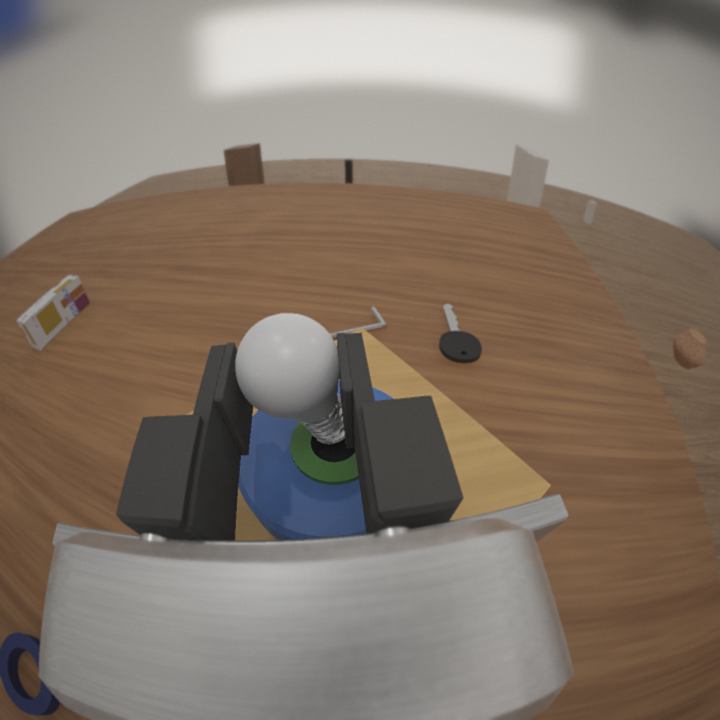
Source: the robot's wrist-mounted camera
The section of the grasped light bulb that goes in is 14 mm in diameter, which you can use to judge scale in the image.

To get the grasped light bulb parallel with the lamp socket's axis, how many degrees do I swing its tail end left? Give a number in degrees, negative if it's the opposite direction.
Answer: -20
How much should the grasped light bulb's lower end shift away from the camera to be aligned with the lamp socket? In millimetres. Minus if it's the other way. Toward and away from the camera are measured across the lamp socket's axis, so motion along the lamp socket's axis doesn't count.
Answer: -4
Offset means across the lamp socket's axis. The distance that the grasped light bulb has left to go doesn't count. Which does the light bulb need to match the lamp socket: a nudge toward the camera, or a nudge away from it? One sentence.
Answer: It needs a nudge toward the camera.
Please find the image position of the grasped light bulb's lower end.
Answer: [334, 426]
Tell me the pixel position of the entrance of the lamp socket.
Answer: [334, 441]
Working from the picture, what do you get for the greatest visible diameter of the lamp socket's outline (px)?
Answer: 48 px
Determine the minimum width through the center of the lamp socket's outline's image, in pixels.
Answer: 40 px
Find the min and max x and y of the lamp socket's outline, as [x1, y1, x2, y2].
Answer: [310, 421, 359, 462]
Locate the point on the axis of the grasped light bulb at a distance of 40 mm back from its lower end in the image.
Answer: [269, 341]
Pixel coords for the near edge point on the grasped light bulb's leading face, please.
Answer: [336, 443]
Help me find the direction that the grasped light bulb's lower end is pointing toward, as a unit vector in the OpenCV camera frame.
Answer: [0.34, 0.64, 0.69]
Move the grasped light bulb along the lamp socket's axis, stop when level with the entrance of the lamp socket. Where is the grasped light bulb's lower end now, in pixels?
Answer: [334, 430]
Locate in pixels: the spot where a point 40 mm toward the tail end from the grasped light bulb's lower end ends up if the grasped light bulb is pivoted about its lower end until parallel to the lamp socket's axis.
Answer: [324, 326]
